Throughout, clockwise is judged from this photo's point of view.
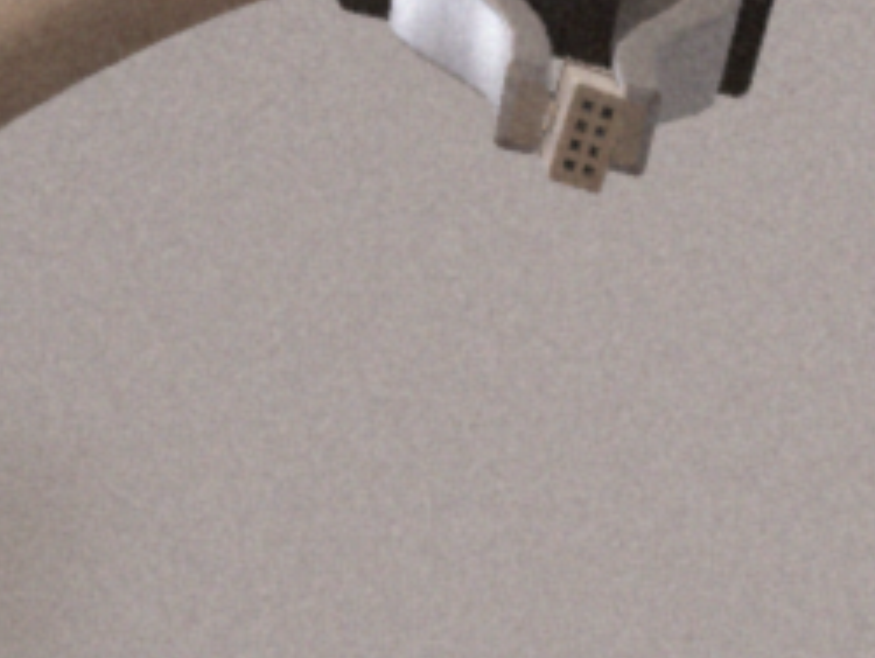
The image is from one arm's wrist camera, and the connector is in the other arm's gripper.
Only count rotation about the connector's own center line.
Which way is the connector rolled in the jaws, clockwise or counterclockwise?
Clockwise
